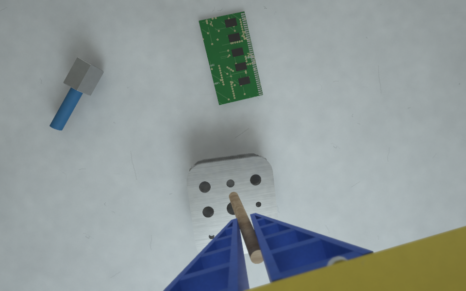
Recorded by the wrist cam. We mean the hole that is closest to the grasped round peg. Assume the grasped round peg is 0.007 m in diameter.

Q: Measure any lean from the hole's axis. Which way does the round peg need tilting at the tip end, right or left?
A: Right

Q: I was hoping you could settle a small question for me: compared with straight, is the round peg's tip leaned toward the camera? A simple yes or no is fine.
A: Yes

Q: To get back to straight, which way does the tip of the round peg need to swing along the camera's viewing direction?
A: Away from the camera

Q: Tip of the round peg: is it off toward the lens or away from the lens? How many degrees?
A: Toward the lens, 8°
